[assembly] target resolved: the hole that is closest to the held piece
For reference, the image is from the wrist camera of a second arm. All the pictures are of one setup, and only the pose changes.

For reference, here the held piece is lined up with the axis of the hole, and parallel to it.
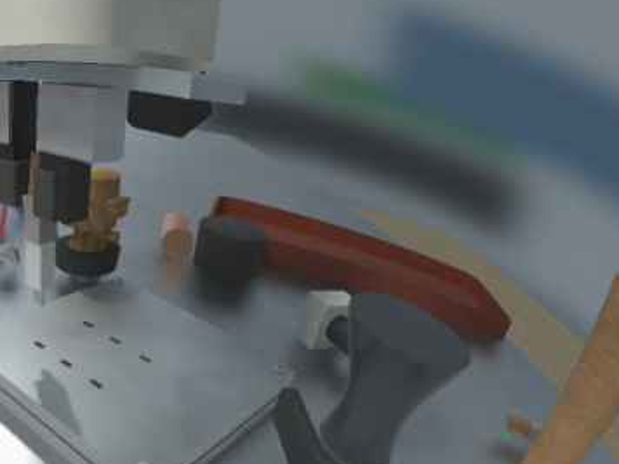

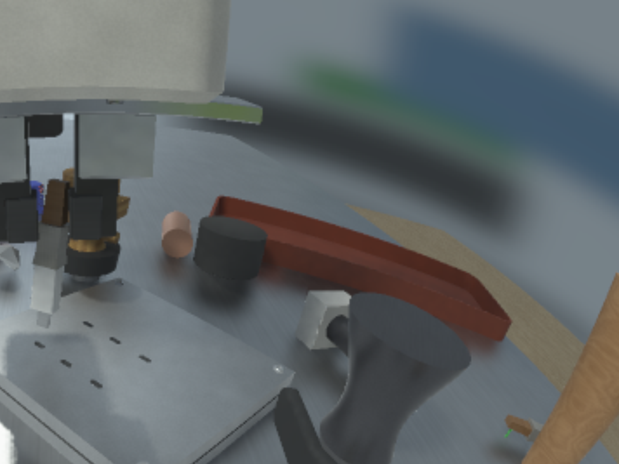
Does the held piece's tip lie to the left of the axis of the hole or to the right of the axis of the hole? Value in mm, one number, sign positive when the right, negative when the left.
1.4
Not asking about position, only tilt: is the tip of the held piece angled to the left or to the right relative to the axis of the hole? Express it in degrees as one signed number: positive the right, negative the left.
-5
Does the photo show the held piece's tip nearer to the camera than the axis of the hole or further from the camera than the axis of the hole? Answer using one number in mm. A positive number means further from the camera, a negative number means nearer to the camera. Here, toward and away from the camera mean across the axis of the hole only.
-0.3
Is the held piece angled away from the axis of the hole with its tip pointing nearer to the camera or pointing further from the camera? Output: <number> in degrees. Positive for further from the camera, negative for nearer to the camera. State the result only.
-3
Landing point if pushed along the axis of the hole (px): (42, 345)

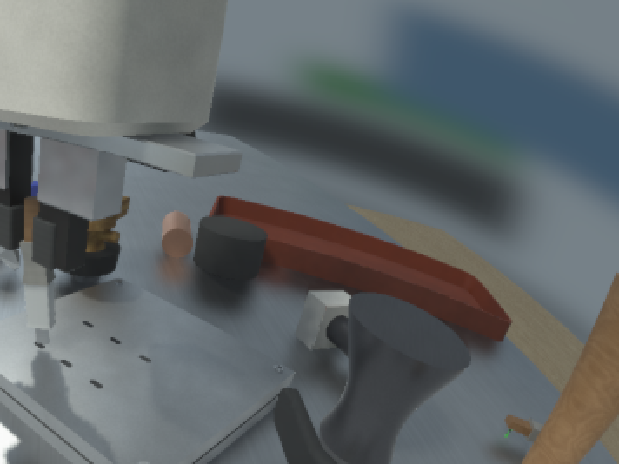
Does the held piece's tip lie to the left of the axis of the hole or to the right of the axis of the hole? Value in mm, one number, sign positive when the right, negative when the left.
1.3
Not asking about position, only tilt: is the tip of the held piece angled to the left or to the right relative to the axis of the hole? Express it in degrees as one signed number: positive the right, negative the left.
3
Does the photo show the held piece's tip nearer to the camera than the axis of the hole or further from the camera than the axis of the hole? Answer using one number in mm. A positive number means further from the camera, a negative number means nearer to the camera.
-2.7
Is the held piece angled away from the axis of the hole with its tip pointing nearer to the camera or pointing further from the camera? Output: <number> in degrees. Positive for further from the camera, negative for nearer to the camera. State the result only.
-4
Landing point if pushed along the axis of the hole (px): (42, 348)
